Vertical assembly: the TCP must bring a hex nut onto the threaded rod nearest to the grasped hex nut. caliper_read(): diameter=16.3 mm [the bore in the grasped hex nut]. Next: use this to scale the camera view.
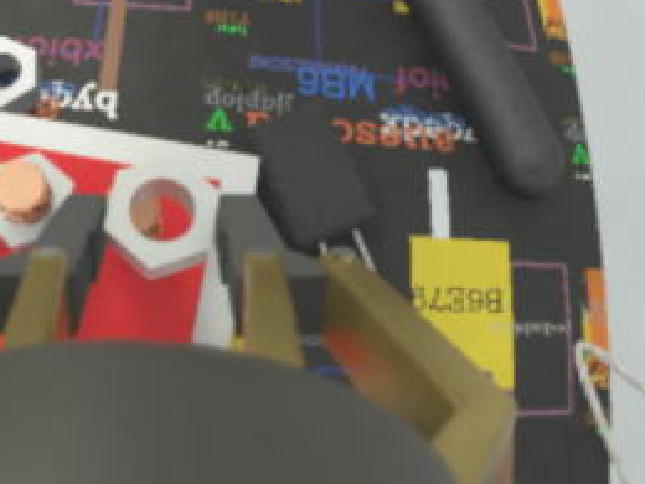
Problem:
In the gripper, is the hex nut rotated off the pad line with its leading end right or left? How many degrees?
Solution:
left, 3°

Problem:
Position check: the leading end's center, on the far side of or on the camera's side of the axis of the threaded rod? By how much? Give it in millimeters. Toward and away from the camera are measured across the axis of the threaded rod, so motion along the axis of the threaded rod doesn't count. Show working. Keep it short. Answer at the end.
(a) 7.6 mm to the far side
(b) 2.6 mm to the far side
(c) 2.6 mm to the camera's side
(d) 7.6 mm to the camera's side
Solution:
Leading end at (160, 225), threaded rod at (131, 206)
Gap along the axis ≈ 4.9 mm
Pushed straight on, it lands at (160, 231)
Its miss has a component of 27.3 px towards the camera
Scale that way ≈ 3.57 px/mm
Offset = 27.3 / 3.57 = 7.6 mm
Answer: d

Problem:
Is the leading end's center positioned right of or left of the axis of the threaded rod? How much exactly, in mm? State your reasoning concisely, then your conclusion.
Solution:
Leading end at (160, 225), threaded rod at (131, 206)
Gap along the axis ≈ 4.9 mm
Pushed straight on, it lands at (160, 231)
Its miss has a component of 27.4 px right
Scale that way ≈ 3.74 px/mm
Offset = 27.4 / 3.74 = 7.3 mm
Answer: right, 7.3 mm
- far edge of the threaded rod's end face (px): (129, 180)
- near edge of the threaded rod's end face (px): (132, 231)
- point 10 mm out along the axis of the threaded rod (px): (129, 193)
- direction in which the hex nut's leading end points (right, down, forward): [-0.05, 0.35, 0.94]
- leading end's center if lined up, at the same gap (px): (130, 200)
